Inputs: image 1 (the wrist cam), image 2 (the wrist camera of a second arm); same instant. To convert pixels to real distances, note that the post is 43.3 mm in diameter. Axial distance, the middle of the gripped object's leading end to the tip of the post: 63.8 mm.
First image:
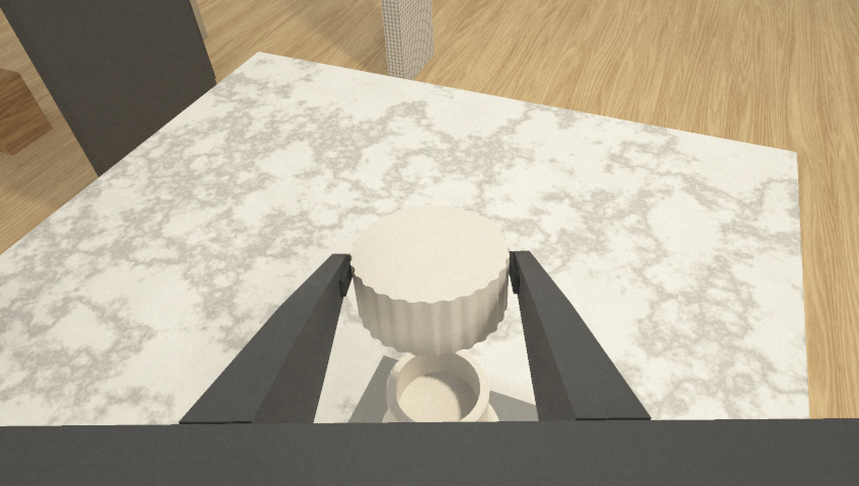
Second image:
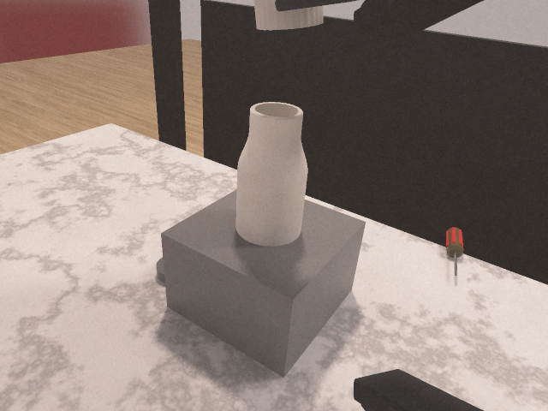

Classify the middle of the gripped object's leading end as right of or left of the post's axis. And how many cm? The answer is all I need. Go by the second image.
right, 0.52 cm

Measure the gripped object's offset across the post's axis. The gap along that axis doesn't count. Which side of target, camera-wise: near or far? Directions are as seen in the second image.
Near.

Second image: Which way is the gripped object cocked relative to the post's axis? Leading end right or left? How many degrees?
right, 9 degrees

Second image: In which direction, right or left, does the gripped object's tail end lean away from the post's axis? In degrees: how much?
left, 9 degrees
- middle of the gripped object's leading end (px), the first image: (432, 300)
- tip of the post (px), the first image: (437, 386)
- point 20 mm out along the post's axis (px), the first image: (436, 359)
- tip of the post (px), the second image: (276, 109)
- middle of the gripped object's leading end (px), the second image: (289, 25)
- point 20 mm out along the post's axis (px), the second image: (278, 84)
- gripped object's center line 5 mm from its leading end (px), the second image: (289, 17)
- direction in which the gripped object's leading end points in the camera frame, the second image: [0.09, 0.87, 0.48]
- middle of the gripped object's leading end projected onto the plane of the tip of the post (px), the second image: (283, 110)
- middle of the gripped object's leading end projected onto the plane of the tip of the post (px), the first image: (438, 397)

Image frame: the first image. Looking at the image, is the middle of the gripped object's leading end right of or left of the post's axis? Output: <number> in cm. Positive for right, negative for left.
0.00
